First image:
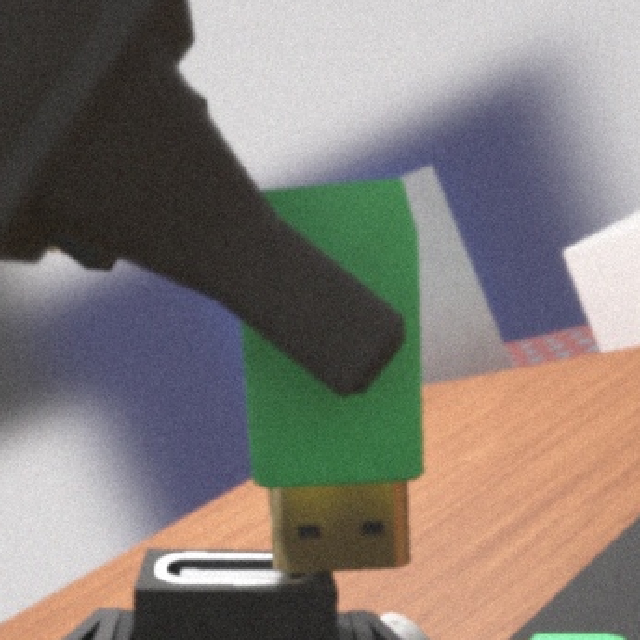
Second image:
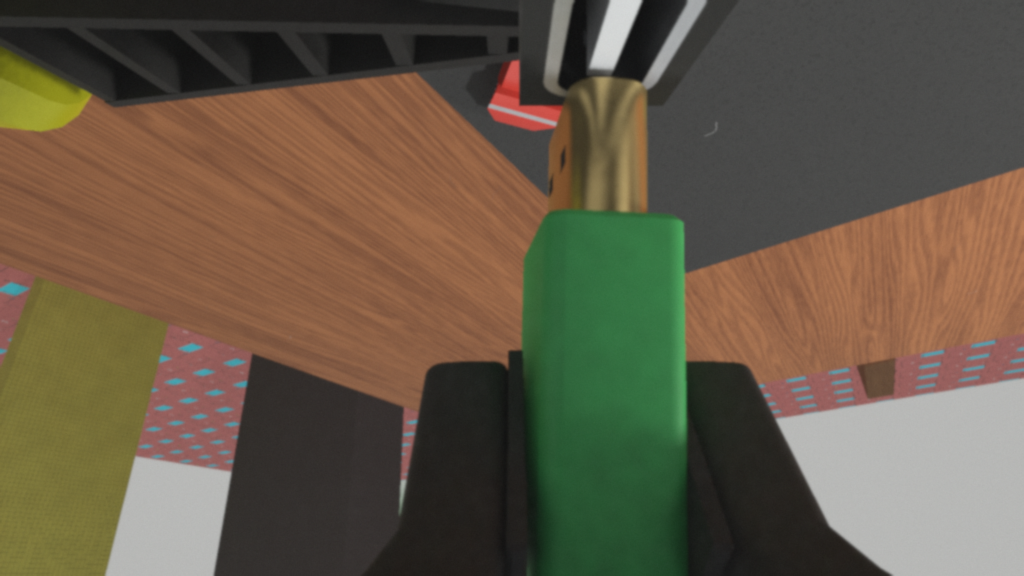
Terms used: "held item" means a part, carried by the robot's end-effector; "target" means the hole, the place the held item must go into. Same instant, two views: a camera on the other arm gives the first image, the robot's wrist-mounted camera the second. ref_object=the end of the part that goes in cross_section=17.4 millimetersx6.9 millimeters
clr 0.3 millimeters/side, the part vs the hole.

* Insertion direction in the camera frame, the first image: [-0.02, 0.98, 0.18]
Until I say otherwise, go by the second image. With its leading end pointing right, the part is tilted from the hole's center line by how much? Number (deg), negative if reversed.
1
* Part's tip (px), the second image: (592, 120)
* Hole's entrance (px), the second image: (612, 47)
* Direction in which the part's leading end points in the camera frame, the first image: [0.07, 0.97, 0.21]
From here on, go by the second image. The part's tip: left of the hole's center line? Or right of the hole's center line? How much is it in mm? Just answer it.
1.7 mm left
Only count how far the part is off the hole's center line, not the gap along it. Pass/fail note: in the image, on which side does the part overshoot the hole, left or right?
Left
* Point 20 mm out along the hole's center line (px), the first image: (238, 412)
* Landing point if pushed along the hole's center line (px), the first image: (340, 568)
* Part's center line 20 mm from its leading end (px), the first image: (333, 407)
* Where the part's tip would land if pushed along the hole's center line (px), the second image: (592, 110)
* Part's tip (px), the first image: (341, 561)
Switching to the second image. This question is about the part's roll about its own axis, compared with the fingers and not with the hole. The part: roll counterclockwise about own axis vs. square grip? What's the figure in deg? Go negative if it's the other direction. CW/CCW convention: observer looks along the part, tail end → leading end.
-4
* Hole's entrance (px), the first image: (236, 568)
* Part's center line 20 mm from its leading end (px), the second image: (590, 325)
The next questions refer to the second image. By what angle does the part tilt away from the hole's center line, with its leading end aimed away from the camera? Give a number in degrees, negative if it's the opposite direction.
6
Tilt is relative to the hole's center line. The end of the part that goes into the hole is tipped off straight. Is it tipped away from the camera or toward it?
away
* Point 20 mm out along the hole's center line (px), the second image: (615, 315)
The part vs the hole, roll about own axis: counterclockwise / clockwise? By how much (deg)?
4 degrees clockwise
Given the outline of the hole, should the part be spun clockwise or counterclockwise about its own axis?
Counterclockwise
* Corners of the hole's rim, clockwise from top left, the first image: (168, 556), (304, 558), (309, 580), (162, 578)
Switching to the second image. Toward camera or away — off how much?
13.2 mm away from the camera.
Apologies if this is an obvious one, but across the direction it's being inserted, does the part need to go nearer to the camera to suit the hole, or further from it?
nearer
